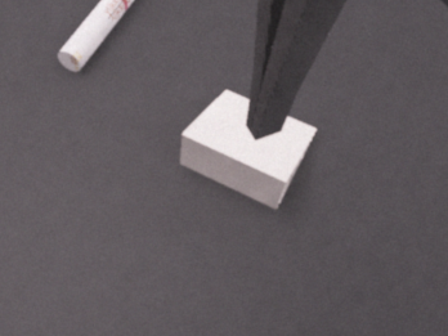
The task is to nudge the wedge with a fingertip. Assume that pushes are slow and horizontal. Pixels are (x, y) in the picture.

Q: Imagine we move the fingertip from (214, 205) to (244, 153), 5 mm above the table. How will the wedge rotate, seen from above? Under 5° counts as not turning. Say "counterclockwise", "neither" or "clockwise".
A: neither
